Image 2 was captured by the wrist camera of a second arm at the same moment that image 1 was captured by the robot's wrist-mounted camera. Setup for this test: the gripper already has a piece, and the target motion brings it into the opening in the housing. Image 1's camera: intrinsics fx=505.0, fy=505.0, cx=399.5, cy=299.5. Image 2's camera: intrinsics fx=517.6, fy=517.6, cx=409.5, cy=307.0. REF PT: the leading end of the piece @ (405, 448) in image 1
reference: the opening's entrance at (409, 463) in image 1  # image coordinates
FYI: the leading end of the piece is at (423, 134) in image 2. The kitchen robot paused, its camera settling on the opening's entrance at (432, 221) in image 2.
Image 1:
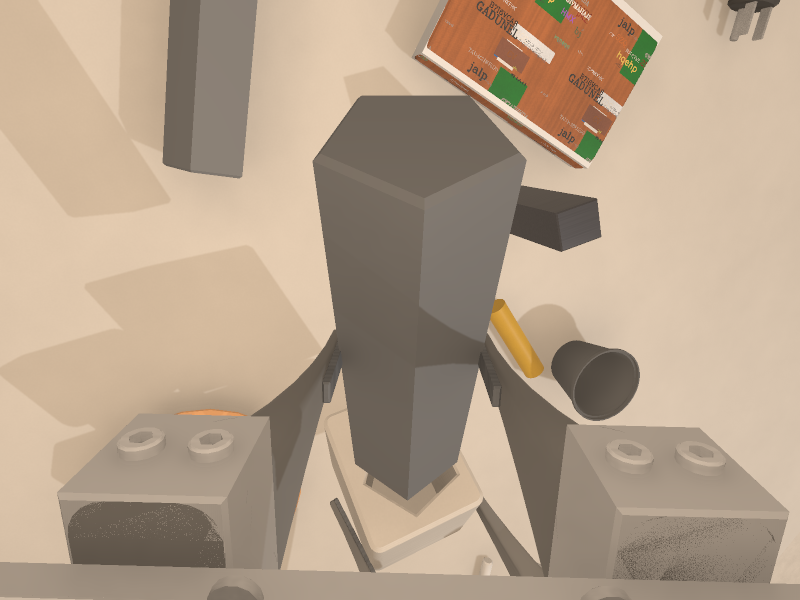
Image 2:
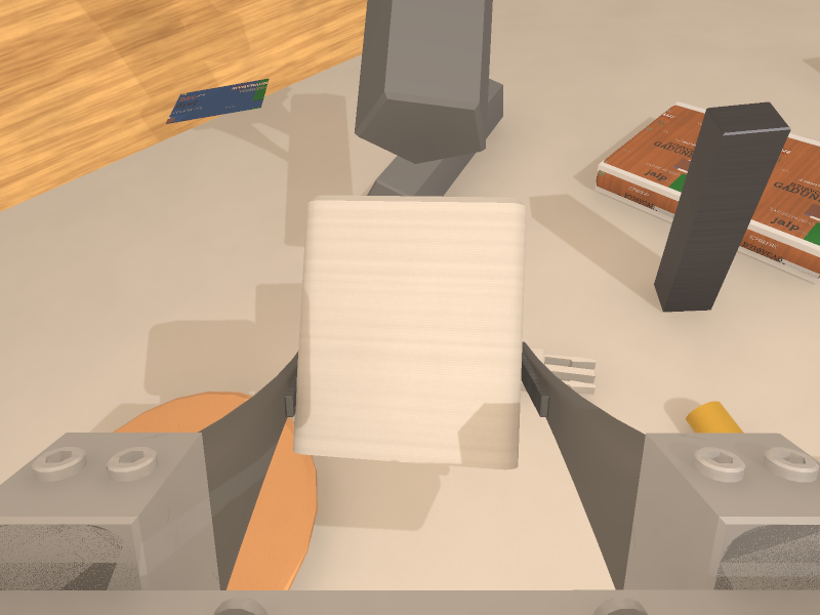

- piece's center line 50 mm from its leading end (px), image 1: (408, 376)
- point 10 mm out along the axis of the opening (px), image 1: (411, 455)
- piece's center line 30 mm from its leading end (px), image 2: (430, 35)
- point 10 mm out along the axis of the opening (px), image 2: (434, 184)
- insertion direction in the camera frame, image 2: [-0.05, 1.00, -0.06]
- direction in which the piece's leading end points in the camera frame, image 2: [-0.07, 0.98, -0.18]
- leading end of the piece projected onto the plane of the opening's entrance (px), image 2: (419, 220)
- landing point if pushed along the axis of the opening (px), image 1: (402, 466)

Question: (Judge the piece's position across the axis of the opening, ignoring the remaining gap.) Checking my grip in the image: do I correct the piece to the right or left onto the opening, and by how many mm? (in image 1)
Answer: Right, 2.8 mm

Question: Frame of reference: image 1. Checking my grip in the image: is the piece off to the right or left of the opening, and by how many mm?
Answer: Left, 2.8 mm

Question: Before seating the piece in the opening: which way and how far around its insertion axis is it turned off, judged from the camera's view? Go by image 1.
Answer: clockwise 5°

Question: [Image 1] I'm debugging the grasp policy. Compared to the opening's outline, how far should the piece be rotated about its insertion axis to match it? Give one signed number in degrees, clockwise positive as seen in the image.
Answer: -5°

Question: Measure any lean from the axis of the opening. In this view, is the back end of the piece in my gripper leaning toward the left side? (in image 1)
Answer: Yes

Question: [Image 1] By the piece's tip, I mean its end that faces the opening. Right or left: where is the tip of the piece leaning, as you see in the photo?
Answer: right

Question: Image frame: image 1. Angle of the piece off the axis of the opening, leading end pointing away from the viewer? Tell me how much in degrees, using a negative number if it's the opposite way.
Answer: -6

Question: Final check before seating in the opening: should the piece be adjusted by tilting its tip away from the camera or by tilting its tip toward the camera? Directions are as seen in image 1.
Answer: It should be adjusted by tilting its tip 6° away from the camera.

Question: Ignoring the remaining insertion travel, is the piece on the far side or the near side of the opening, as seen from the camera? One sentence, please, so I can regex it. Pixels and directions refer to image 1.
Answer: It is on the near side.

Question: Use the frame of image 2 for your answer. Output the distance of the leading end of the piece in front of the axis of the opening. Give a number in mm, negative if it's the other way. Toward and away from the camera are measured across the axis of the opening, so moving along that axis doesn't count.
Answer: -0.3
